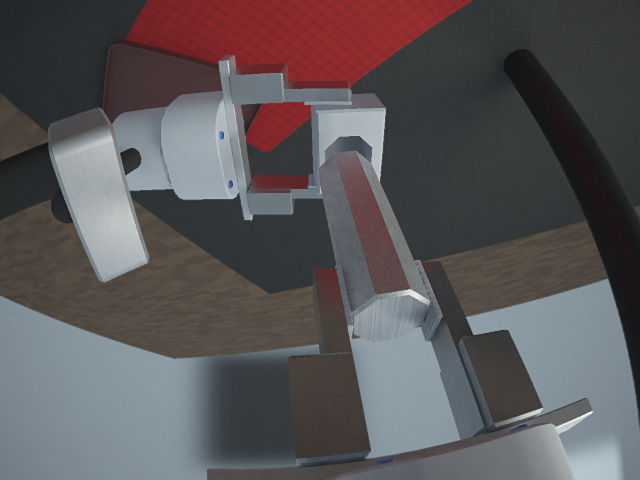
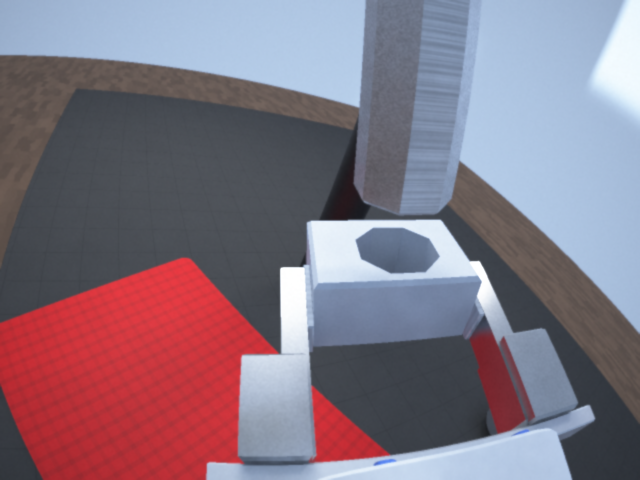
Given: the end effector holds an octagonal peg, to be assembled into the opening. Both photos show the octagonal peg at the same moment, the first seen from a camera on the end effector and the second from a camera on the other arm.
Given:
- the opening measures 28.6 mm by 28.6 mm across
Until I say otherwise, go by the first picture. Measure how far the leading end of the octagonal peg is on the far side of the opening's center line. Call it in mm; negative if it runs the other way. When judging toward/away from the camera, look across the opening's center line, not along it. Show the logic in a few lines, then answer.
The first picture: tip at (345, 173), opening at (348, 157)
The second picture: tip at (402, 194), opening at (397, 248)
Let g be the gap along the axis, d the offset away from the first picture's camera, and s the offset to the right in the first picture
s ≈ -5.0 mm
In the first picture it looks 7.2 mm out along the axis: 0.51 g + 0.86 d + 0.02 s = 7.2
In the second picture it looks 16.2 mm out along the axis: 0.84 g + 0.34 d + 0.42 s = 16.2
Solving: g = 24.1 mm, d = -5.8 mm
=> -5.8
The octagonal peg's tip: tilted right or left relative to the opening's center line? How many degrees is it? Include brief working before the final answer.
Tip at (345, 173)
50 mm back along its center line: (364, 234)
If it were straight, that would be at (365, 234)
The difference has a component of 0.9 px left
At about 2.35 px/mm, that's 0.9 / 2.35 = 0.4 mm
Its rear end leans asin(0.4 / 50) = 0° that way
=> 0°
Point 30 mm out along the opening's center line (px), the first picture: (359, 184)
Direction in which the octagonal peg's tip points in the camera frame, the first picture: [-0.11, -0.66, 0.74]
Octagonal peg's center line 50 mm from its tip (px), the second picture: (421, 23)
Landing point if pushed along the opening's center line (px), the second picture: (391, 259)
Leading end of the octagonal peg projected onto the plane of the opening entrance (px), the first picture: (337, 152)
